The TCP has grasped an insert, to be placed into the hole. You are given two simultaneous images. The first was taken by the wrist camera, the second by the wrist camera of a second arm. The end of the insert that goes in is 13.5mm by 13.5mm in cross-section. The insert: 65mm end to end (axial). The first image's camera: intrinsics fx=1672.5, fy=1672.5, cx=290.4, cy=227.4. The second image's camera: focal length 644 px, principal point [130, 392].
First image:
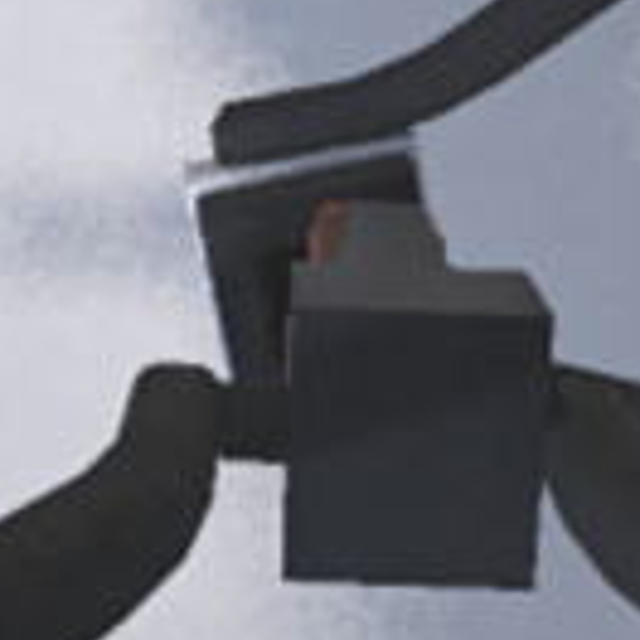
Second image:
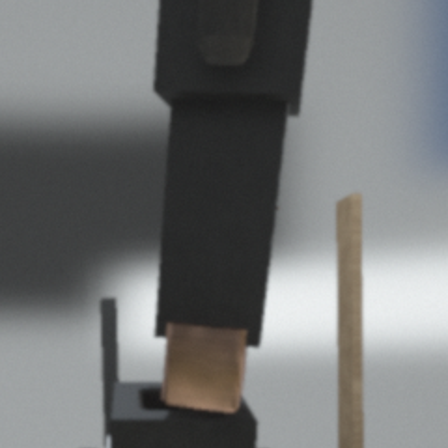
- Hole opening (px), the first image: [327, 301]
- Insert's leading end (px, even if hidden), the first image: [371, 262]
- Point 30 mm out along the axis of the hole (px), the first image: [344, 392]
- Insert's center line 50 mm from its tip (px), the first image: [402, 393]
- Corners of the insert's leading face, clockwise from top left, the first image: [317, 205], [431, 209], [424, 319], [312, 315]
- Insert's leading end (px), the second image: [203, 398]
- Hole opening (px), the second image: [178, 398]
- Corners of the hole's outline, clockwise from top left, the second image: [141, 388], [210, 388], [219, 409], [142, 409]
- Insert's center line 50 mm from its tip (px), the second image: [231, 102]
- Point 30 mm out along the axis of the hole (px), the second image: [182, 237]
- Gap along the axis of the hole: 1.7 mm
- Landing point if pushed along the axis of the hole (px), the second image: [202, 407]
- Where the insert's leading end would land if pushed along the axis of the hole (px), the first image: [370, 258]
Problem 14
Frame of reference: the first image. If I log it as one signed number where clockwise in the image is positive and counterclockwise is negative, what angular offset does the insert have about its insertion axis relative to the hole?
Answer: 14°
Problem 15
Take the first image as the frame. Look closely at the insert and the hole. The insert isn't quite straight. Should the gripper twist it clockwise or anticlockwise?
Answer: anticlockwise
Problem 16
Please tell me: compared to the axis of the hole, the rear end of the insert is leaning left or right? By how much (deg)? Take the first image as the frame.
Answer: Left, 1°
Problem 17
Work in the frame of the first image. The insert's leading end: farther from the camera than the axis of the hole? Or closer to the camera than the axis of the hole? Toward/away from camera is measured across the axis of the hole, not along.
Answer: Closer
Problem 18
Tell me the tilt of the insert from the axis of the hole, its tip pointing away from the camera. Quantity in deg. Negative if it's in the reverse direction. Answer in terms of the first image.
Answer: 4
